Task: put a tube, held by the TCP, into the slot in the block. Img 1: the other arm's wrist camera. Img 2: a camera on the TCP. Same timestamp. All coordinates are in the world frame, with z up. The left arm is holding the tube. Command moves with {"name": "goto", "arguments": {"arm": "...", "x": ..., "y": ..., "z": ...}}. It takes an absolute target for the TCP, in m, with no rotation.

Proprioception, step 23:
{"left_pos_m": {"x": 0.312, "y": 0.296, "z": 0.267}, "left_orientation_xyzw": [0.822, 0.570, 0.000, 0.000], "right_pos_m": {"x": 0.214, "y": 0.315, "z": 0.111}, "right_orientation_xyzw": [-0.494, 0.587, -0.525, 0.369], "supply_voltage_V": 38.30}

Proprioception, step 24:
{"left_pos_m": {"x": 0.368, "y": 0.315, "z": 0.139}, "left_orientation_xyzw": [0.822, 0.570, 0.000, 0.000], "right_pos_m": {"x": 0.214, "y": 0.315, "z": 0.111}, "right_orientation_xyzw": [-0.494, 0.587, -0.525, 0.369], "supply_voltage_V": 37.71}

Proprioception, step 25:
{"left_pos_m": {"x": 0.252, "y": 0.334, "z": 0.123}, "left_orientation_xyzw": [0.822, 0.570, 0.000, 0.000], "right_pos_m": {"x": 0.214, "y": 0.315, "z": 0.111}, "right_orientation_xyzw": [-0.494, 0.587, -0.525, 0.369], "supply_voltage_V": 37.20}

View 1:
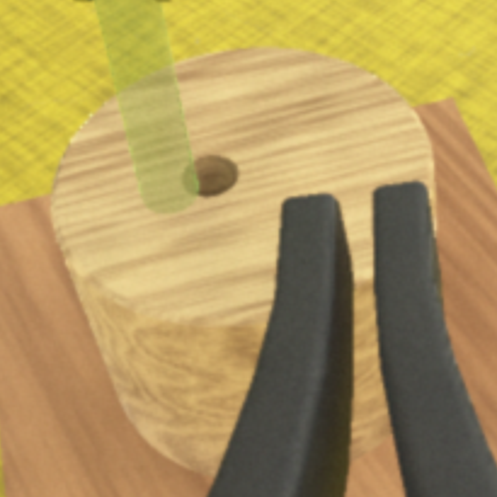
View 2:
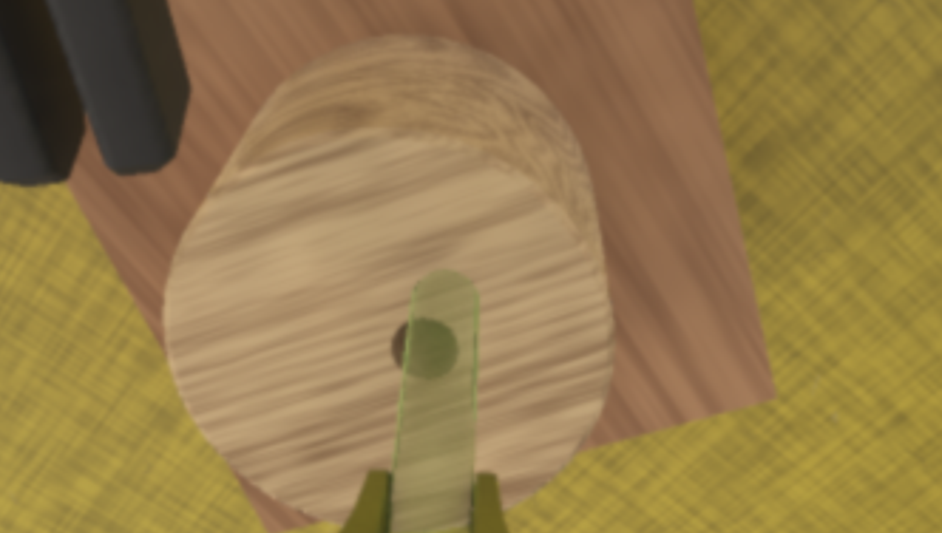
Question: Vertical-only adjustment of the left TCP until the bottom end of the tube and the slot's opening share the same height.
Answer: {"name": "goto", "arguments": {"arm": "left", "x": 0.252, "y": 0.334, "z": 0.117}}
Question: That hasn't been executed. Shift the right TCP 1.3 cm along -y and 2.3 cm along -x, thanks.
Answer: {"name": "goto", "arguments": {"arm": "right", "x": 0.191, "y": 0.302, "z": 0.111}}
